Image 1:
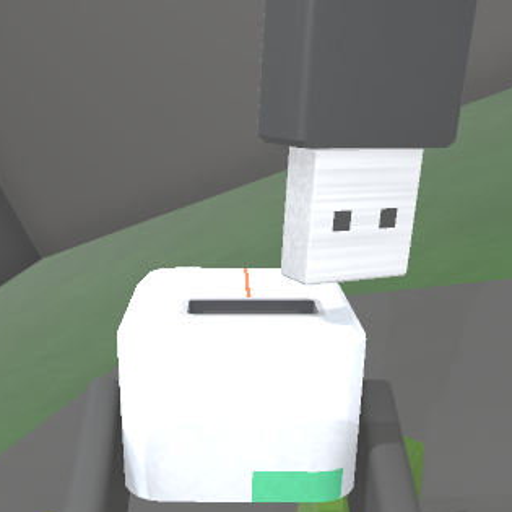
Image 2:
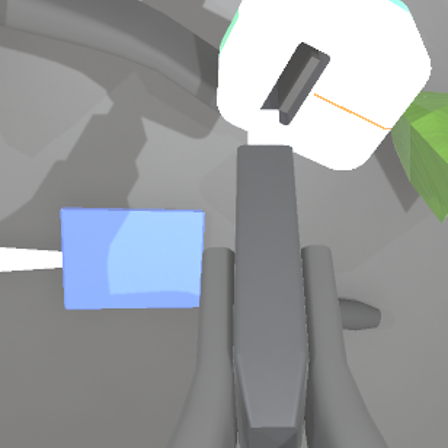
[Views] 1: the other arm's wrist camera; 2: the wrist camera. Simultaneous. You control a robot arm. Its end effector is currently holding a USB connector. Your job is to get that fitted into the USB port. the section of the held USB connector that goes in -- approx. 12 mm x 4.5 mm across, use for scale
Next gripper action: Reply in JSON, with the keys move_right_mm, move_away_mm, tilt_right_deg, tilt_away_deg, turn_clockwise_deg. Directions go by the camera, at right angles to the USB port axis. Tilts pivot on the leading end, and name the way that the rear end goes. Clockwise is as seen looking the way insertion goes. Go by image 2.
{"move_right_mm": 5.1, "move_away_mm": -7.1, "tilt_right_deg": 1, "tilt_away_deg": -2, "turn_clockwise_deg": 28}

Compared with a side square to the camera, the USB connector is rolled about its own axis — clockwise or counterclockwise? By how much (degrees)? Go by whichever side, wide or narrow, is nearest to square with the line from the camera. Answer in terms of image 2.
1.1 degrees clockwise
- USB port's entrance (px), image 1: [252, 307]
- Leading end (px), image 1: [344, 275]
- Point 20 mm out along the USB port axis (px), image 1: [256, 88]
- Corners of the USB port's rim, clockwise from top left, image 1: [189, 299], [313, 299], [319, 315], [186, 314]
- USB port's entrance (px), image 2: [293, 85]
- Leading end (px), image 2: [263, 143]
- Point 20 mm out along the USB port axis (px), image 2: [303, 167]
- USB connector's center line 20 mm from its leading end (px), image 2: [265, 235]
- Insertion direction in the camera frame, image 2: [-0.03, -0.72, 0.69]
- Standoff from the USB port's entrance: 3.3 mm
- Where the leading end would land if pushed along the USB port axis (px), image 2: [262, 131]
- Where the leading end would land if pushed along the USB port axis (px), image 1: [341, 308]
